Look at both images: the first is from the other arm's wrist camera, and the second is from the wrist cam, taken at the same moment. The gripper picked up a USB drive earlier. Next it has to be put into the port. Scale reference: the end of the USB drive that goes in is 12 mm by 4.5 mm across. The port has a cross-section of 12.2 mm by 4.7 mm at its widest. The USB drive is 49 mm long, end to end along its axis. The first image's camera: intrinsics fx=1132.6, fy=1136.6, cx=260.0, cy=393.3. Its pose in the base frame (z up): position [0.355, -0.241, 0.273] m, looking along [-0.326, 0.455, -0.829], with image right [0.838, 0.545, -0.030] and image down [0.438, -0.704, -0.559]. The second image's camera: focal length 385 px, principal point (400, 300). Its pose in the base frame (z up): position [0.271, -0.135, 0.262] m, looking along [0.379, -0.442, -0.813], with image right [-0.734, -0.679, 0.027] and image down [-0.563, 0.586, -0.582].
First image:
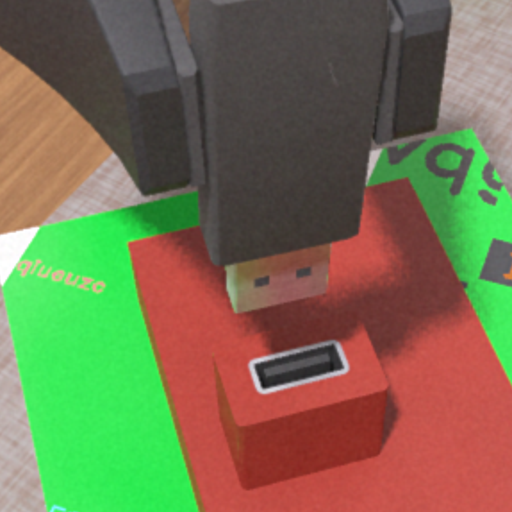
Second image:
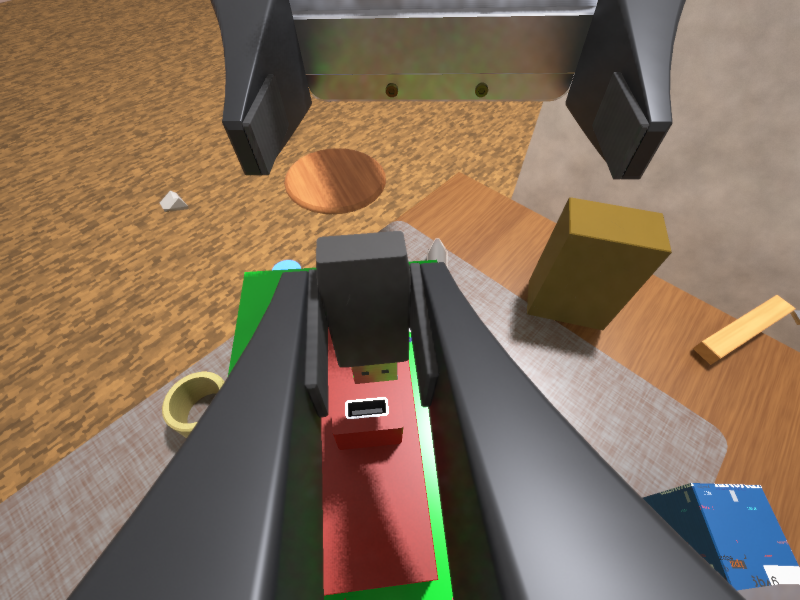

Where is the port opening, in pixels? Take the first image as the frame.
(298, 366)

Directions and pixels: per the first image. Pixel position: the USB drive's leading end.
(276, 290)

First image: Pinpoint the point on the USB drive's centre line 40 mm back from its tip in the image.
(287, 42)

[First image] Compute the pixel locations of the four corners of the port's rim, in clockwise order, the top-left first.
(253, 364), (334, 343), (344, 369), (262, 390)

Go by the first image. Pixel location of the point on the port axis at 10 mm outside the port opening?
(298, 323)

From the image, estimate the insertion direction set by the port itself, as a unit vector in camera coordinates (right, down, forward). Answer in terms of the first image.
[0.03, 0.56, 0.83]

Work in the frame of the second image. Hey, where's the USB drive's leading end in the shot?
(375, 375)

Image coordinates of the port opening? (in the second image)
(367, 408)

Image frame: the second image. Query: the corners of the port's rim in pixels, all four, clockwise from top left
(347, 402), (385, 399), (386, 413), (348, 417)

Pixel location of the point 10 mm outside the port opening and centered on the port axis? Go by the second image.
(365, 396)

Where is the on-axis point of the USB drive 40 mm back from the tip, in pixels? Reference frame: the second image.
(364, 279)

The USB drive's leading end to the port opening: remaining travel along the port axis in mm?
20.3 mm

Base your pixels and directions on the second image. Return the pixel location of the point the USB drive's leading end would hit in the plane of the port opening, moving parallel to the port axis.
(377, 401)

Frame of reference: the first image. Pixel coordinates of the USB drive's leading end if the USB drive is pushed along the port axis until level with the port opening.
(279, 382)

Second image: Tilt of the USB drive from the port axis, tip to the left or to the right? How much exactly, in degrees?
Right, 1°

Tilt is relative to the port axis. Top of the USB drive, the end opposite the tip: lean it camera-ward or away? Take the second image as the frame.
Camera-ward

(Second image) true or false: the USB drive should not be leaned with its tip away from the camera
false

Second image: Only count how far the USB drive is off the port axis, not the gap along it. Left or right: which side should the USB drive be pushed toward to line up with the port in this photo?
left

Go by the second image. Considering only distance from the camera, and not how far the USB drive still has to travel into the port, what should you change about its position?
Move it closer to the camera

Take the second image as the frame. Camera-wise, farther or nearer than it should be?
Farther

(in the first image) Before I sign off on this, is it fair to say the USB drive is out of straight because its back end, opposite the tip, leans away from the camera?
No

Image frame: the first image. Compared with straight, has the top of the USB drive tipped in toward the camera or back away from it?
It has tipped 3 degrees in toward the camera.

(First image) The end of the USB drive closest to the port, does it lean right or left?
It leans left.

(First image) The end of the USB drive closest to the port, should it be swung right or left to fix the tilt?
It should be swung right.
